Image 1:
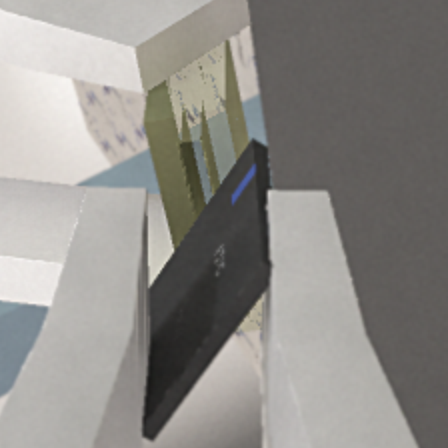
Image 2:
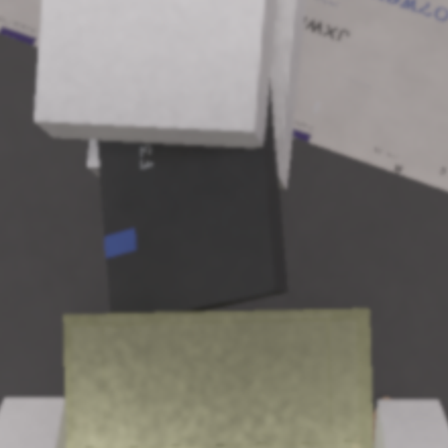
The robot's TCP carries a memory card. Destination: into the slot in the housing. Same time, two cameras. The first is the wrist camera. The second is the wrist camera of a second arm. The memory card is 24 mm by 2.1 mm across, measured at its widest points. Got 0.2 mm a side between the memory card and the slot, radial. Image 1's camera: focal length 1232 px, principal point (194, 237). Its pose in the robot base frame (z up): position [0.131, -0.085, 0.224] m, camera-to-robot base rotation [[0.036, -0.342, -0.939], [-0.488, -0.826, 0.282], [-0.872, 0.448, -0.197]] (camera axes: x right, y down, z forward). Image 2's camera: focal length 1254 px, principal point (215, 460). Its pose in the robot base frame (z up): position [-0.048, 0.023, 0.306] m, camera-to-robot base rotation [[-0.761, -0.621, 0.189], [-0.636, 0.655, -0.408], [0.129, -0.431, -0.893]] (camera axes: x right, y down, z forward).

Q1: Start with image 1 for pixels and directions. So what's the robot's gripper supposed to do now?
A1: Tilt the memory card's tail end 3 deg further from the camera, pivoting on its leading end. Roll it 43 deg anticlockwise, as seen from its tail end. Shift the memory card 2 mm further from the camera. Then guide it straight in.

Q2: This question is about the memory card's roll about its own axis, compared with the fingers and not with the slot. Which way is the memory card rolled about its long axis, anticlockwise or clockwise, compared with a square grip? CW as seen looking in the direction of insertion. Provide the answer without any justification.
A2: Clockwise
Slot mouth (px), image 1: (209, 230)
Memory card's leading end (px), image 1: (206, 218)
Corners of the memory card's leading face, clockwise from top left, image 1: (252, 137), (267, 145), (163, 293), (149, 286)
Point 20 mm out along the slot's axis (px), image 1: (208, 319)
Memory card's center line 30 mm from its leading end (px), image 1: (205, 345)
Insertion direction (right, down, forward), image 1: [0.02, -0.50, 0.87]
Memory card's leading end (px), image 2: (195, 311)
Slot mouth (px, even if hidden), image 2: (215, 318)
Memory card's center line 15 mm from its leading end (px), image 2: (184, 174)
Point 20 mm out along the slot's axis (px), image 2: (211, 133)
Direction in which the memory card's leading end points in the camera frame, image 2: [0.08, 1.00, -0.03]
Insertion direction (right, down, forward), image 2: [0.02, 1.00, -0.02]
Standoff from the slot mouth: 1 mm
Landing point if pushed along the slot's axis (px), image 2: (195, 318)
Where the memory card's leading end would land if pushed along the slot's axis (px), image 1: (206, 215)

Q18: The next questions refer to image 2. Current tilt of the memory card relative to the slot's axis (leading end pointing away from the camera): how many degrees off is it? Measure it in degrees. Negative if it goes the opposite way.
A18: -1
